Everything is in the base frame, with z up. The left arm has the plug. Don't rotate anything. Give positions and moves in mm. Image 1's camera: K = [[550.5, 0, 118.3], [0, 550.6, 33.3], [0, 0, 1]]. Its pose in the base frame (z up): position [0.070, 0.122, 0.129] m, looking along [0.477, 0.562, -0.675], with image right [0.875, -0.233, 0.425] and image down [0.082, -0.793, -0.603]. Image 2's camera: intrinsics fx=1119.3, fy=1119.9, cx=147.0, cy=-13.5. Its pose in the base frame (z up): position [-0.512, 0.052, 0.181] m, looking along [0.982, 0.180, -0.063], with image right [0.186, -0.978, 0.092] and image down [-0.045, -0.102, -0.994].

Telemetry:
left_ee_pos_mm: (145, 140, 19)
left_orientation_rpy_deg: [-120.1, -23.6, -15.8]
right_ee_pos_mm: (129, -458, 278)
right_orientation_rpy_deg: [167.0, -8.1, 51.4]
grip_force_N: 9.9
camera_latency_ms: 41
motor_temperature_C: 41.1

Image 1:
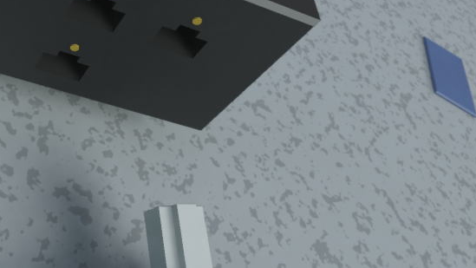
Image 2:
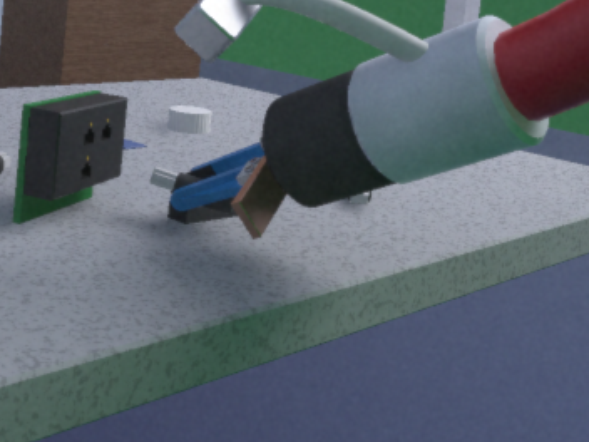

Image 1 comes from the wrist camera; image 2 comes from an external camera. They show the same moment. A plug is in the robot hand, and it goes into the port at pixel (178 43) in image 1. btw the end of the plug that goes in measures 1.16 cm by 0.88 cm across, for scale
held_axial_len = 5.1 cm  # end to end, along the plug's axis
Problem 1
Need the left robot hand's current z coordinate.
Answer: 19
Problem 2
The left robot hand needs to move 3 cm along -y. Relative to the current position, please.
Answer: (0, -30, 0)
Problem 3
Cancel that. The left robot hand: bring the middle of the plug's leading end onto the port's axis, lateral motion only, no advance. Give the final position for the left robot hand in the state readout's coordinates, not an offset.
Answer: (136, 143, 41)
